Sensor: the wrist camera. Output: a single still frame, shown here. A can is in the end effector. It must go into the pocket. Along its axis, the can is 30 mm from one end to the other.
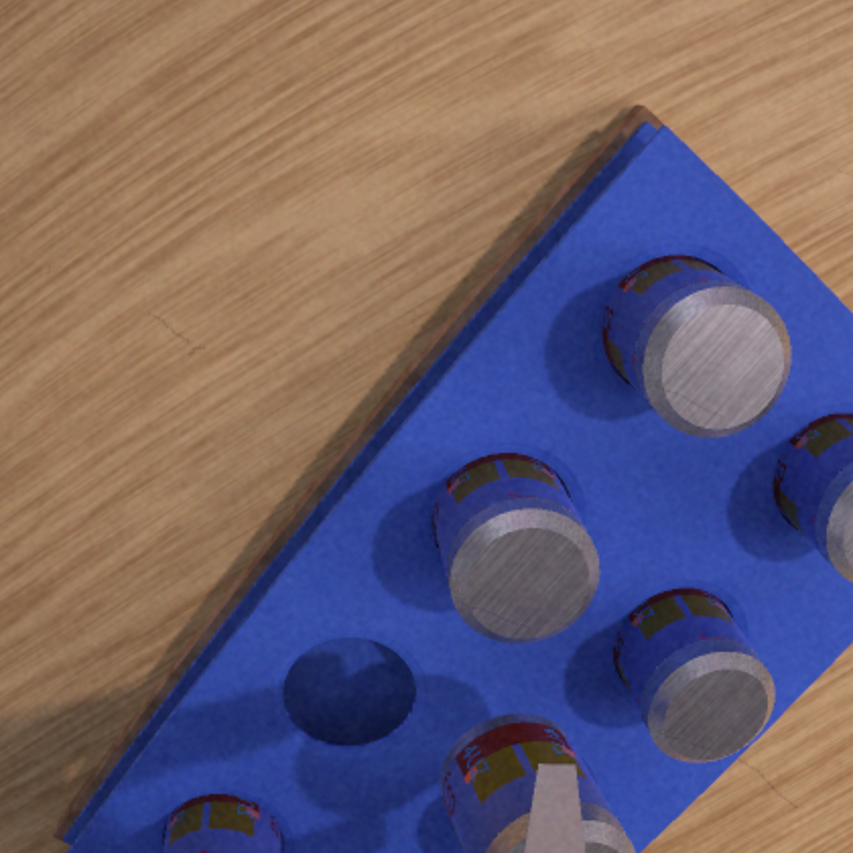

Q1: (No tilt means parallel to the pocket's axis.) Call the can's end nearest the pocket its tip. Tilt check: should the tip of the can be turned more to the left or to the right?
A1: right
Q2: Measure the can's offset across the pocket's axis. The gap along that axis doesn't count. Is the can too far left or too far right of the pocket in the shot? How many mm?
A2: Right, 23 mm
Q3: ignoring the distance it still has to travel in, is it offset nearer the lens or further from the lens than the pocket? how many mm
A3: further from the lens, 4 mm
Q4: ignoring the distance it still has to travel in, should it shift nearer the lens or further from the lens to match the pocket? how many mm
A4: nearer the lens, 4 mm
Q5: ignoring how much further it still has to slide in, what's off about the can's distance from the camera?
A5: it's too far
